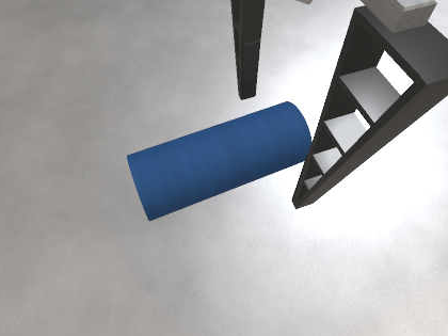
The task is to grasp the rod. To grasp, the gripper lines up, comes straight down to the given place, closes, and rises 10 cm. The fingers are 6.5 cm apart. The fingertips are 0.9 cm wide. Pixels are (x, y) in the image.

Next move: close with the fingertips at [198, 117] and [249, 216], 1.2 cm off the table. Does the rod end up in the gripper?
Yes.
